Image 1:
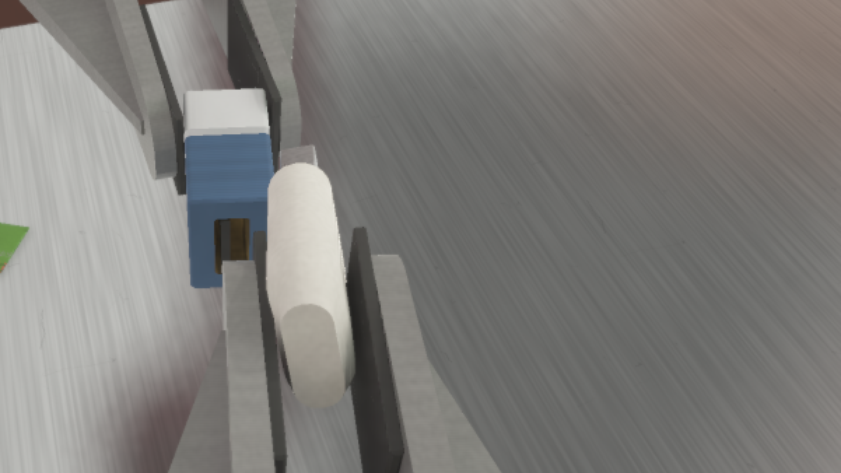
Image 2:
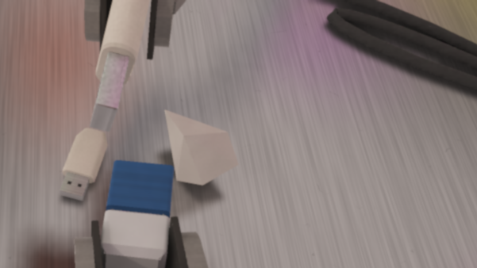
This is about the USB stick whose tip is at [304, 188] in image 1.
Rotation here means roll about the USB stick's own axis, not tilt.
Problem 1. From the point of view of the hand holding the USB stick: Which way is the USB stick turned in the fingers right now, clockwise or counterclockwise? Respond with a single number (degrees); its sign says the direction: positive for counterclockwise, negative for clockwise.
10
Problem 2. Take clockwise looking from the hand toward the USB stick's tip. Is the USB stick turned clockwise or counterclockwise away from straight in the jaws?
counterclockwise
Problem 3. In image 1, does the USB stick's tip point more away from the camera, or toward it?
away
